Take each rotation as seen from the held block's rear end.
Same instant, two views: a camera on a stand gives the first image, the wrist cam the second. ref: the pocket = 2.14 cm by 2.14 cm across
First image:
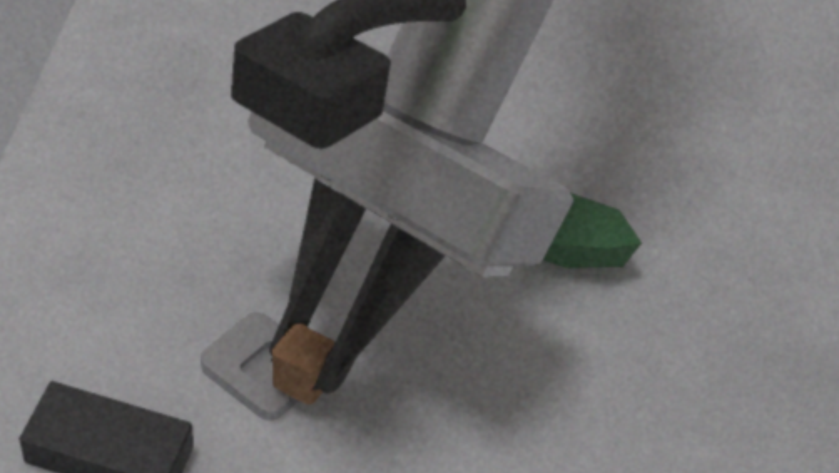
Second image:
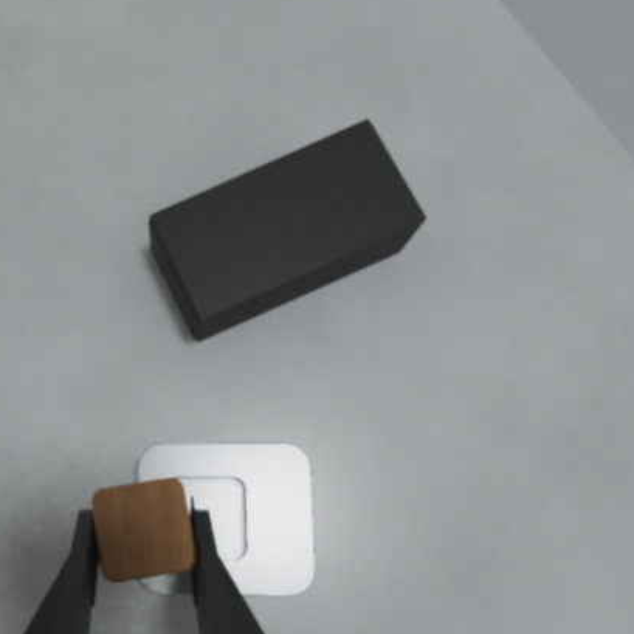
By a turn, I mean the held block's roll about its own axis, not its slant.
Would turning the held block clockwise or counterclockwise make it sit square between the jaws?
clockwise
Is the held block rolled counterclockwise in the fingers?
yes
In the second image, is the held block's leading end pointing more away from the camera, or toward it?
away
